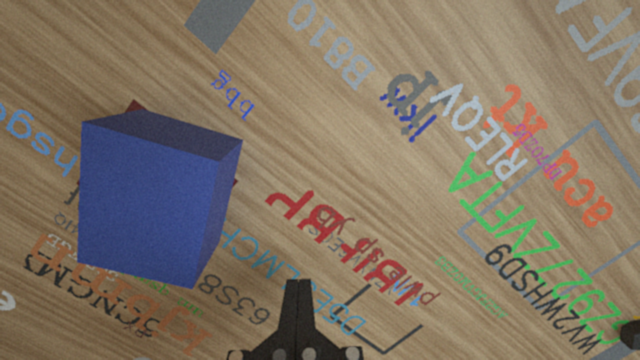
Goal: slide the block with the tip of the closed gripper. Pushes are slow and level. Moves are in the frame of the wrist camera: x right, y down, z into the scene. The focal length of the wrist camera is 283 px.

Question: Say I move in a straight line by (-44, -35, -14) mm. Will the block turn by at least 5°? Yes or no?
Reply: No

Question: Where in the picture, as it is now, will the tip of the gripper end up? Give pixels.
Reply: (191, 222)
